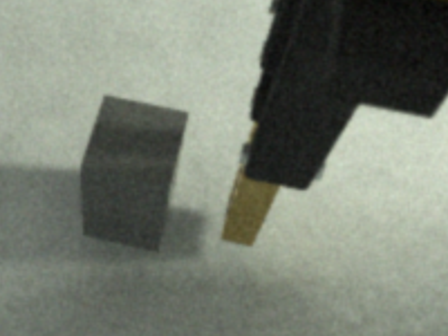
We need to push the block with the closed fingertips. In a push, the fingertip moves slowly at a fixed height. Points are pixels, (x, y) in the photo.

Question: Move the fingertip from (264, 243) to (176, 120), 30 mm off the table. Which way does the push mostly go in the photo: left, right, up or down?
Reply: up

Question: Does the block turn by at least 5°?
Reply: Yes.
